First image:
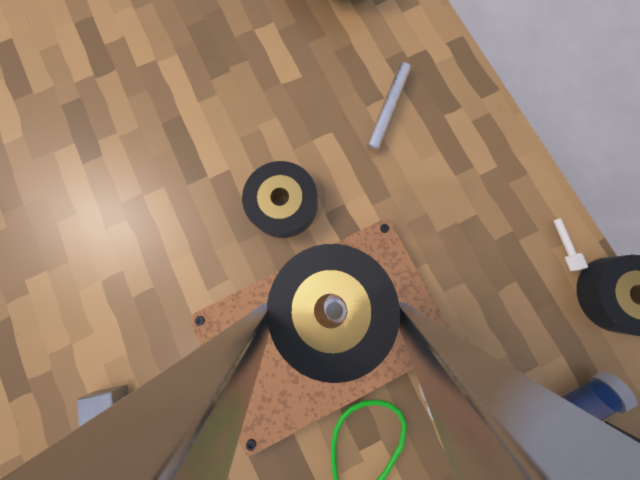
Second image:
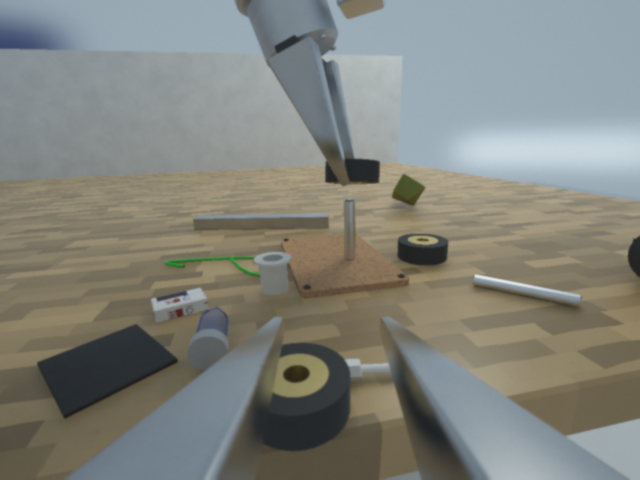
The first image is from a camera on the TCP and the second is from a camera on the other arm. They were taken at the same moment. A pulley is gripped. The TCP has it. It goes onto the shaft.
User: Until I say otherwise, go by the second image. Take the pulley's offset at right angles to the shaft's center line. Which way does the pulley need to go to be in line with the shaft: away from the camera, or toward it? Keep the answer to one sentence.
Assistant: It needs to go away from the camera.

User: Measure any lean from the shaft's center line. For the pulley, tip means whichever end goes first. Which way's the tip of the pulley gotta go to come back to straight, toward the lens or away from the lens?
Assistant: Away

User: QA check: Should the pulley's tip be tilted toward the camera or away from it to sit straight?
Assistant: The tip should be tilted 11° away from the camera.
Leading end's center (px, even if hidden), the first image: (338, 307)
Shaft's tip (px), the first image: (334, 310)
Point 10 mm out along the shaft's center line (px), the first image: (335, 312)
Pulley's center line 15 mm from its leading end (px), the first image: (331, 310)
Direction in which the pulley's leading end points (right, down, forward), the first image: [0.20, 0.17, 0.97]
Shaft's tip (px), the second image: (349, 198)
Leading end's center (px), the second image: (352, 182)
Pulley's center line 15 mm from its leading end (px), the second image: (352, 163)
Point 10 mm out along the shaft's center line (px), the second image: (349, 186)
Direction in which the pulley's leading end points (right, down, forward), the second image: [-0.02, 0.99, 0.11]
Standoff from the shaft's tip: 13 mm
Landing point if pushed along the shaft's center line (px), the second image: (352, 199)
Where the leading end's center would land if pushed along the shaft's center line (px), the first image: (337, 305)

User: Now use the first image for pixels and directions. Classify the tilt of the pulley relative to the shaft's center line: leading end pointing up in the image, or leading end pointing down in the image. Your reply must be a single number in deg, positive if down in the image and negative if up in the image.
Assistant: 0

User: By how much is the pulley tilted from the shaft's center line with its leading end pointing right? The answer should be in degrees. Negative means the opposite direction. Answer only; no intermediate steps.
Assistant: +11

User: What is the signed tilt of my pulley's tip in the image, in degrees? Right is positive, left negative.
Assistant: 11°
